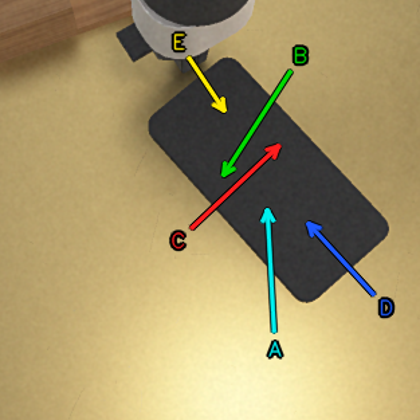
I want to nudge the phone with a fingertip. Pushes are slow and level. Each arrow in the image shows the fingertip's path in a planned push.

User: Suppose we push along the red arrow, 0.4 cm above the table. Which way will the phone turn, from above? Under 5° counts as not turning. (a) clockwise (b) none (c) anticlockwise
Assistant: a
